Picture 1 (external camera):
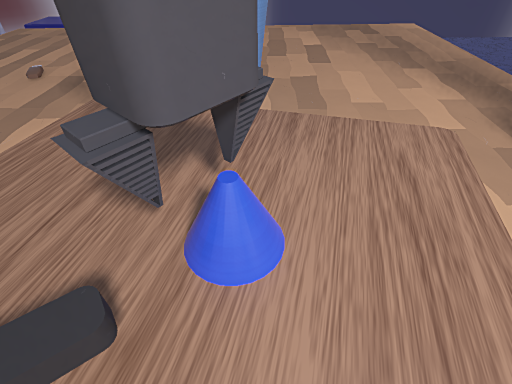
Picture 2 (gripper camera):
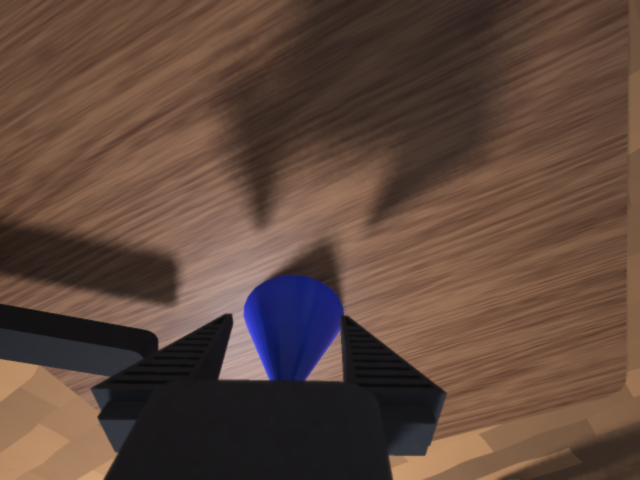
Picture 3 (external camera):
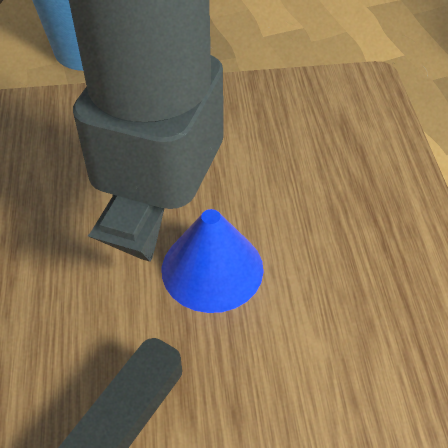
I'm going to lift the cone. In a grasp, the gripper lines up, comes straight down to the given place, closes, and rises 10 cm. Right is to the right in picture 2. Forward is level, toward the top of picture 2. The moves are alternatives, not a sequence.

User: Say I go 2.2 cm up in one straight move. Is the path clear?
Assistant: Yes.

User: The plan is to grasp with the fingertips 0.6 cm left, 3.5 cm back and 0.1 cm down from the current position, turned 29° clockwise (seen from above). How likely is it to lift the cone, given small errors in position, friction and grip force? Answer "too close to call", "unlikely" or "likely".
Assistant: too close to call

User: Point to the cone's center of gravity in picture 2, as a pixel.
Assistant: (291, 334)
